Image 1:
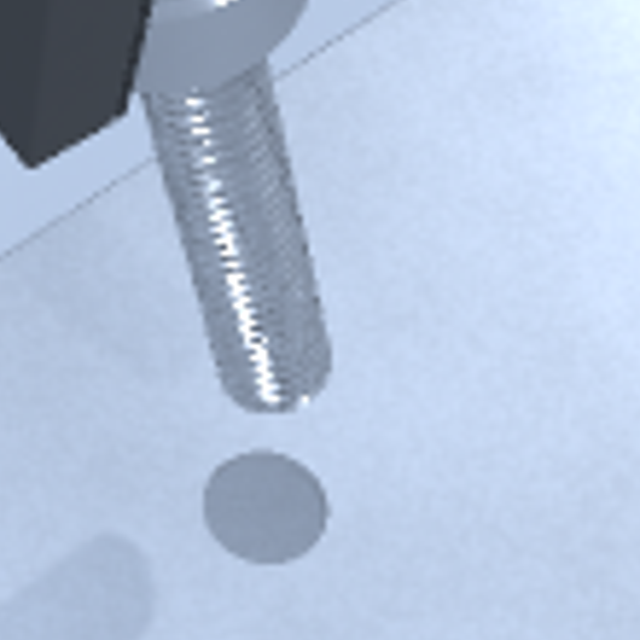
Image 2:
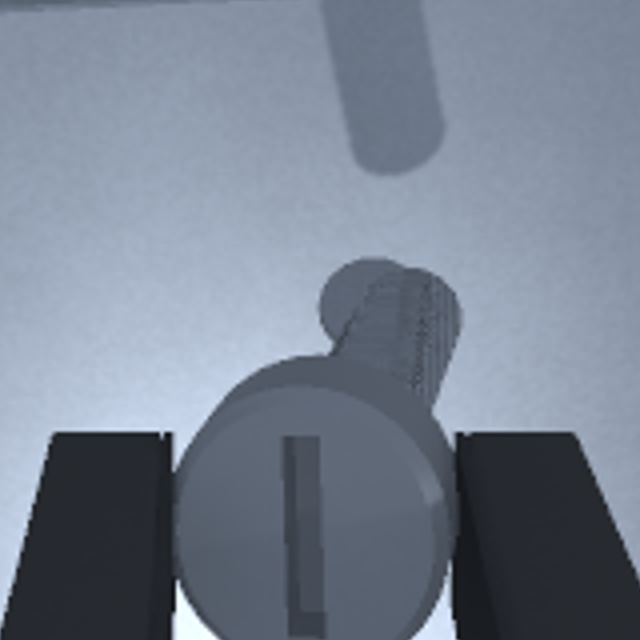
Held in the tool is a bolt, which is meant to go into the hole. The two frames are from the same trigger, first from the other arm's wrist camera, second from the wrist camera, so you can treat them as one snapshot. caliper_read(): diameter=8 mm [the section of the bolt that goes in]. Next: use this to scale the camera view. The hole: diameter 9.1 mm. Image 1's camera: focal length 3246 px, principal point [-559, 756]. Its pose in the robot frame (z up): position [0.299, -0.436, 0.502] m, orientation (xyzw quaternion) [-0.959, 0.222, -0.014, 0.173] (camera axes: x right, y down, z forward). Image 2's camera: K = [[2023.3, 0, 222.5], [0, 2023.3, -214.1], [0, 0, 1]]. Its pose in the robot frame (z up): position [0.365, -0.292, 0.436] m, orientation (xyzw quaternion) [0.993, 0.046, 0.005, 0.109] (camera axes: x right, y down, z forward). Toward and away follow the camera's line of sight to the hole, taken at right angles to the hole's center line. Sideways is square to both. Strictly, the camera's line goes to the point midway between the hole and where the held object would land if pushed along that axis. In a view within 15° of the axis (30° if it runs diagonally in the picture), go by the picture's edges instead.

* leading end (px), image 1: [276, 368]
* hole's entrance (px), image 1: [264, 507]
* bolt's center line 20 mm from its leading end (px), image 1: [236, 210]
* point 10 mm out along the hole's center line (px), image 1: [291, 449]
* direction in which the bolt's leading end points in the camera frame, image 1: [0.34, 0.42, 0.84]
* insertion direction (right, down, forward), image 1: [0.05, 0.34, 0.94]
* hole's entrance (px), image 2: [373, 307]
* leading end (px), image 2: [411, 316]
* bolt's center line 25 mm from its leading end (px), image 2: [369, 403]
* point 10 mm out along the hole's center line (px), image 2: [382, 367]
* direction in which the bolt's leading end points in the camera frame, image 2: [0.20, 0.03, 0.98]
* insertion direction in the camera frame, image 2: [0.00, -0.22, 0.98]
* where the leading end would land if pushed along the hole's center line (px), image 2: [398, 249]
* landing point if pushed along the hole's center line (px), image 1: [245, 439]
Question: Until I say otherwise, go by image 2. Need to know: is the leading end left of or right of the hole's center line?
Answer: right
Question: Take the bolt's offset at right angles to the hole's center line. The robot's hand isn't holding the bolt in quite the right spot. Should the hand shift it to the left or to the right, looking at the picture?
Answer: It should shift it to the left.
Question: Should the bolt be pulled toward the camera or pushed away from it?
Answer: pushed
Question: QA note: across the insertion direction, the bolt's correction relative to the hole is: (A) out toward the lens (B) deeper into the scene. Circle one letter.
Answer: B
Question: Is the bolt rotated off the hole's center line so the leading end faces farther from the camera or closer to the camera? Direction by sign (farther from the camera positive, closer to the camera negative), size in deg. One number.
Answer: 16
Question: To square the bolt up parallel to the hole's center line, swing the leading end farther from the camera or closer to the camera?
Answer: closer
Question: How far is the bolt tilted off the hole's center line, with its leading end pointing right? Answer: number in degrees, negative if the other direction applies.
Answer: 9
